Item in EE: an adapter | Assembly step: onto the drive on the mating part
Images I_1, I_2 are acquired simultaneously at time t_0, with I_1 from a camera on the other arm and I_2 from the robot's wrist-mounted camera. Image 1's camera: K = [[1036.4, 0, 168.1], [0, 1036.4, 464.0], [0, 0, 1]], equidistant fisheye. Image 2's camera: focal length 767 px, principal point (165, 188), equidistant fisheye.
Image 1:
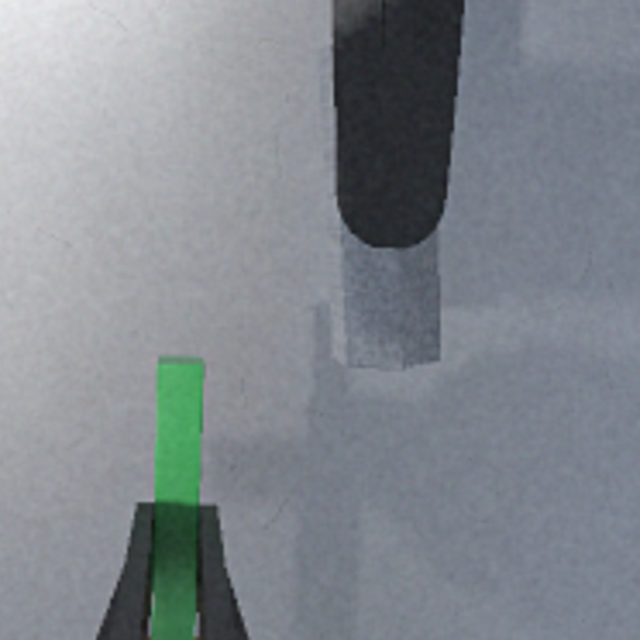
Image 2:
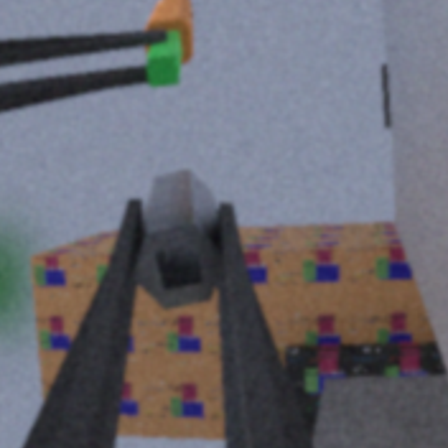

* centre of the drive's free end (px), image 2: (162, 71)
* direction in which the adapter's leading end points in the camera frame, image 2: [0.02, -0.23, 0.97]
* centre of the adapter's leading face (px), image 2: (179, 201)
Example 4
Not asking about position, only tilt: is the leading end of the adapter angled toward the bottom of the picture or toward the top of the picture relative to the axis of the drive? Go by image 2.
down
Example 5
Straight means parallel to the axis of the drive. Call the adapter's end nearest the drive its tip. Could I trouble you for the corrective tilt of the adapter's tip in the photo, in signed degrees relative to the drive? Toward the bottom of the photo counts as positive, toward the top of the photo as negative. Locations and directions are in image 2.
-5°
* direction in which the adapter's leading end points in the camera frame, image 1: [0.06, 0.96, 0.26]
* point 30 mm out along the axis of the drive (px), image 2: (156, 101)
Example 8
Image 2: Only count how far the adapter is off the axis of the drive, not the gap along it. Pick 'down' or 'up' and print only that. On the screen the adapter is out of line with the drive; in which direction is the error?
down
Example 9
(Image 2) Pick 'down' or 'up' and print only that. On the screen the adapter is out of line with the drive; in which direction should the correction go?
up
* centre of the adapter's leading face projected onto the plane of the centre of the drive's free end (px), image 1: (385, 367)
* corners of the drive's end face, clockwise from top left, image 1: (158, 355), (203, 357), (204, 365), (157, 364)
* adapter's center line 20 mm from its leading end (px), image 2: (179, 227)
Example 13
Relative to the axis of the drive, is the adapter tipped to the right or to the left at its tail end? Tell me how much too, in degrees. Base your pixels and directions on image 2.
right, 1 deg
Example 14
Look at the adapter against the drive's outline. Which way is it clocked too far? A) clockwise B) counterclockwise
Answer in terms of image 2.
B
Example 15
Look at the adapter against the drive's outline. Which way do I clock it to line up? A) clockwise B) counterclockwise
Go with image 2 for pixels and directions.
A
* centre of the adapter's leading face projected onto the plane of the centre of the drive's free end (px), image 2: (179, 200)
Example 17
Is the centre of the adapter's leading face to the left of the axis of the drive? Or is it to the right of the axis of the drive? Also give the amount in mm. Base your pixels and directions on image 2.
right, 3.6 mm
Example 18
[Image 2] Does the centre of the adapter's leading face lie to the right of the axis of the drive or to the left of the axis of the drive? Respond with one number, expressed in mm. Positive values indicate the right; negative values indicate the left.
3.6
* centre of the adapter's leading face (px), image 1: (386, 360)
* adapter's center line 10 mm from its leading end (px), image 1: (384, 289)
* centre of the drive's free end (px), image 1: (180, 360)
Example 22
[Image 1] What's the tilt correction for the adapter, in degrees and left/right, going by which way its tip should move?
5° left
